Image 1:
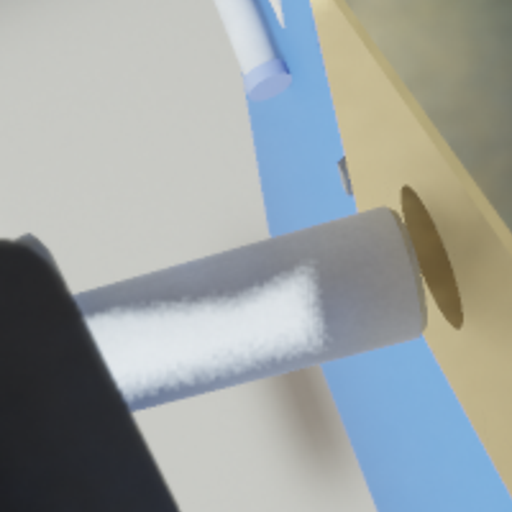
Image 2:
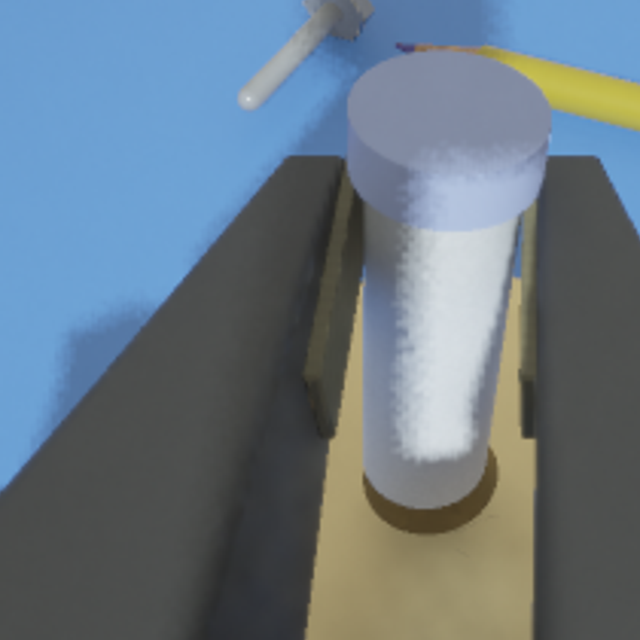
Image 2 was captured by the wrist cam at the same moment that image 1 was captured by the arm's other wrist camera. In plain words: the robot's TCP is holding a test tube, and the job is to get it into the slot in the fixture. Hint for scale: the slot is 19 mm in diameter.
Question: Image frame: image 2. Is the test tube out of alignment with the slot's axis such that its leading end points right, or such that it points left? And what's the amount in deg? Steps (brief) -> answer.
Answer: Leading end at x=424, y=459
50 mm back along its center line: x=444, y=189
If it were straight, that would be at x=397, y=198
The difference has a component of 48.7 px right
At about 9.46 px/mm, that's 48.7 / 9.46 = 5.1 mm
Its rear end leans asin(5.1 / 50) = 6° that way, so its leading end points left
Answer: left, 6 degrees
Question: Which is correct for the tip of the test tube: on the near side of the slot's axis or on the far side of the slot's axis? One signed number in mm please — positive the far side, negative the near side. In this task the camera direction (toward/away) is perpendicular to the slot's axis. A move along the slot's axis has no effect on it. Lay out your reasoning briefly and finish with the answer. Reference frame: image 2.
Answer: Image 2: leading end at x=424, y=459, slot at x=430, y=473
Image 1: leading end at x=408, y=270, slot at x=430, y=257
Let g be the gap along the axis, d the offset away from image 2's camera, and s the offset to the right in image 2
s ≈ -0.6 mm
In image 2 it looks 2.1 mm out along the axis: 0.53 g + 0.85 d = 2.1
In image 1 it looks 3.0 mm out along the axis: 0.98 g + 0.18 d - 0.05 s = 3.0
Solving: g = 2.9 mm, d = 0.7 mm
Answer: 0.7
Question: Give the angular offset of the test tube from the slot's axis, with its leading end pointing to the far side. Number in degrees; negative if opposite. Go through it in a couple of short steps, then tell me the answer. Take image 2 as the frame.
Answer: If it were straight, the test tube would be seen about 33° from end-on
It's seen about 35° from end-on
Its rear end leans 35 - 33 = 2° to the far side, so its leading end points to the near side
Answer: -2
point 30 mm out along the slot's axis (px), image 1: x=201, y=345
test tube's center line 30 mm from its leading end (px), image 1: x=175, y=333
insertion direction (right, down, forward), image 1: [0.92, -0.35, -0.19]
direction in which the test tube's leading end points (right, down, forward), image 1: [0.95, -0.25, -0.18]
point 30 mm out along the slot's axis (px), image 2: x=417, y=339
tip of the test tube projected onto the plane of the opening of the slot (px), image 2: x=425, y=470
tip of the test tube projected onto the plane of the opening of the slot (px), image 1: x=430, y=261
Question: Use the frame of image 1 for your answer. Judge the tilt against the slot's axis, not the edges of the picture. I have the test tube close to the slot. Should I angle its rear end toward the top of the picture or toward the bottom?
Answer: Bottom
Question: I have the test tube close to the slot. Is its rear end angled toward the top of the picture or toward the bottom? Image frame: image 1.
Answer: Top
